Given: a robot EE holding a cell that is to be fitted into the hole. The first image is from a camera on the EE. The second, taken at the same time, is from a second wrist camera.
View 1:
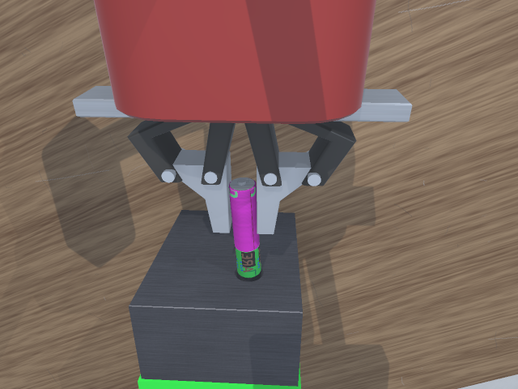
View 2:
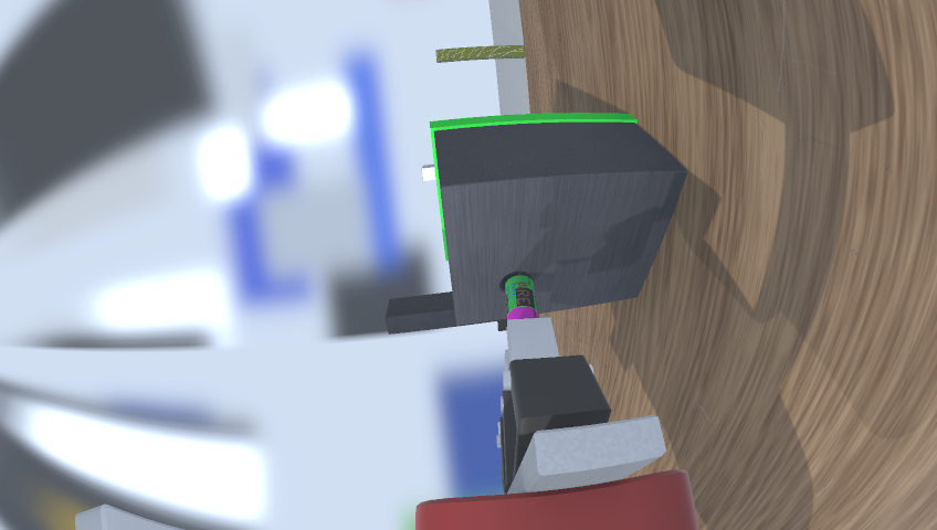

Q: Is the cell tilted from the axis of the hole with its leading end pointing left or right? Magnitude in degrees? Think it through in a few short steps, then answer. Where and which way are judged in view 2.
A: Leading end at (519, 284)
10 mm back along its center line: (521, 305)
If it were straight, that would be at (525, 305)
The difference has a component of 3.8 px left
At about 2.85 px/mm, that's 3.8 / 2.85 = 1.3 mm
Its rear end leans asin(1.3 / 10) = 7° that way, so its leading end points right
Final answer: Right, 7°
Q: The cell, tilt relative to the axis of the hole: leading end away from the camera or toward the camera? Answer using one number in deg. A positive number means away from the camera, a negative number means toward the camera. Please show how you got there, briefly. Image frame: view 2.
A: Leading end at (519, 284)
10 mm back along its center line: (521, 305)
If it were straight, that would be at (525, 305)
The difference has a component of 1.2 px toward the camera
At about 1.66 px/mm, that's 1.2 / 1.66 = 0.7 mm
Its rear end leans asin(0.7 / 10) = 4° that way, so its leading end points away from the camera
Final answer: +4
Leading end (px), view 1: (249, 269)
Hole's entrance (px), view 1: (249, 272)
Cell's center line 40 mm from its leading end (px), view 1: (242, 192)
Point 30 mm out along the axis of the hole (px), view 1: (248, 211)
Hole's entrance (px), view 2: (516, 283)
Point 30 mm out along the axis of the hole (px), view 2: (535, 352)
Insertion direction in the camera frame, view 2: [-0.13, -0.71, 0.70]
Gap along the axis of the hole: 0.9 mm
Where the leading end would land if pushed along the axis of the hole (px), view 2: (518, 282)
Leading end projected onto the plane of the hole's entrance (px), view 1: (249, 271)
